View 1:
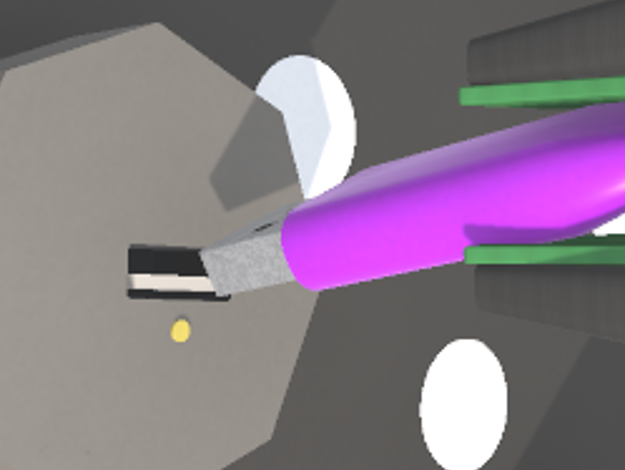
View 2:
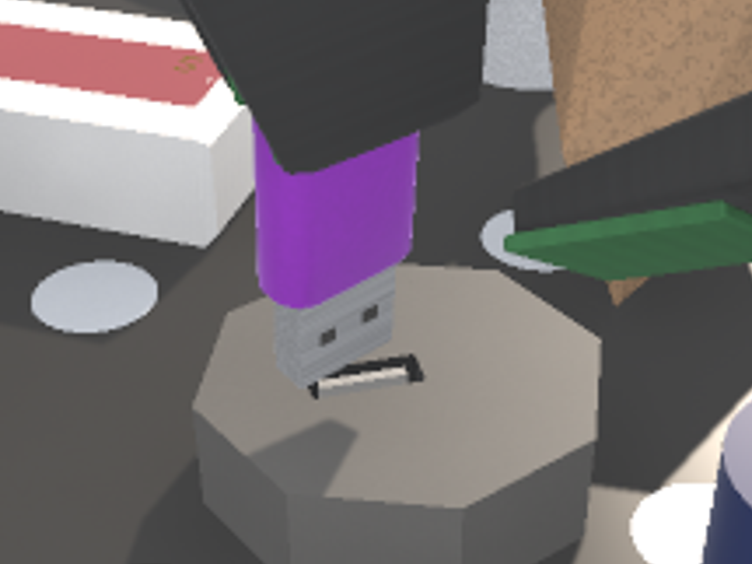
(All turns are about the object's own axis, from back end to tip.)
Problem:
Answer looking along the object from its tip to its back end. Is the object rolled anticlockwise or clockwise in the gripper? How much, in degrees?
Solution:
clockwise, 19 degrees
